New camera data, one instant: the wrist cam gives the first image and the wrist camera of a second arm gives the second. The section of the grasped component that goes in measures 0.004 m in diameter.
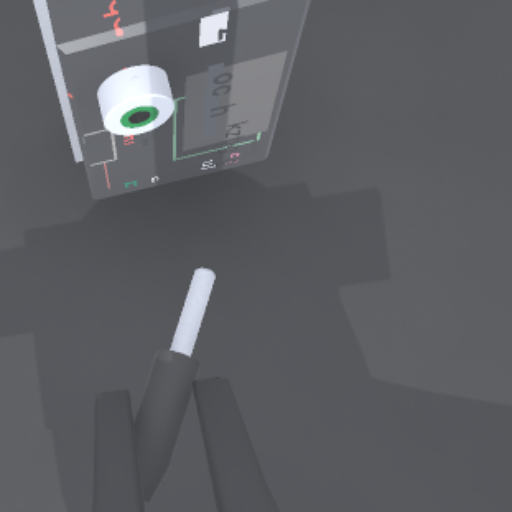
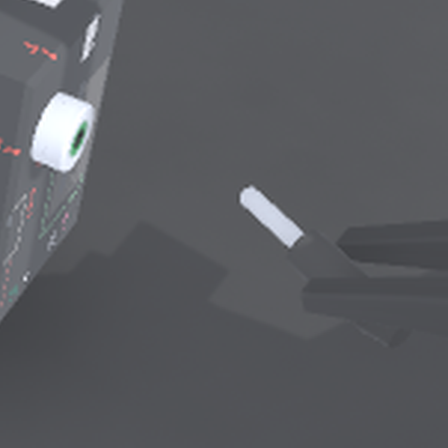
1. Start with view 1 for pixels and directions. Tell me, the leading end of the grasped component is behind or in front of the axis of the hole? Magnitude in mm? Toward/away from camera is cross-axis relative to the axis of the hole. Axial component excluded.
1.7 mm behind

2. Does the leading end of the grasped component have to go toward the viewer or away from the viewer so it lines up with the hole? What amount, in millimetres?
1.7 mm toward

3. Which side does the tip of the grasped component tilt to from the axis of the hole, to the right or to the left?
Right

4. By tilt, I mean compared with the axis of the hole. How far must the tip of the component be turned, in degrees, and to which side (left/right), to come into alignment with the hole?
29 degrees, left
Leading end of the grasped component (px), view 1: (206, 270)
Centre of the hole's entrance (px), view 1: (139, 117)
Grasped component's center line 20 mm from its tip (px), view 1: (175, 367)
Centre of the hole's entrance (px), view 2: (78, 138)
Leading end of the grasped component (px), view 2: (245, 193)
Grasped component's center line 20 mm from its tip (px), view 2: (310, 253)
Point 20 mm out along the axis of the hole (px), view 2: (167, 174)
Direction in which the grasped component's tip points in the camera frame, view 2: [-0.51, -0.64, 0.58]
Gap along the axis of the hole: 35.3 mm
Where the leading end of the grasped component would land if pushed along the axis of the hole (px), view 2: (88, 130)
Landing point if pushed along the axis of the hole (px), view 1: (165, 113)

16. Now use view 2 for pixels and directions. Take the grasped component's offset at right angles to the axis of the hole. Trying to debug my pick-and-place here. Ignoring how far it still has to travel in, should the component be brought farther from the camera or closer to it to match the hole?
Closer

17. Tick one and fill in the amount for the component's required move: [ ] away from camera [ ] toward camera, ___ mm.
Toward camera, 5.0 mm
